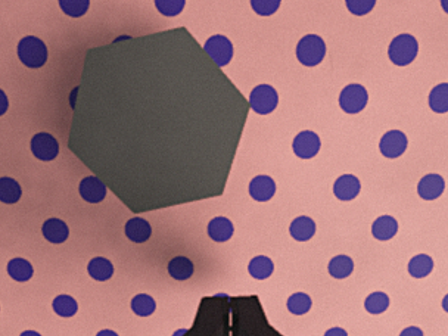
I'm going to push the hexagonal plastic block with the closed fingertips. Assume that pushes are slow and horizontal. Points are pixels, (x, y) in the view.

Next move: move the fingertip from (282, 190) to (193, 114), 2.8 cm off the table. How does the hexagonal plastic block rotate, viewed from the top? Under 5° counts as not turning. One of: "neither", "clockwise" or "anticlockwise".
anticlockwise
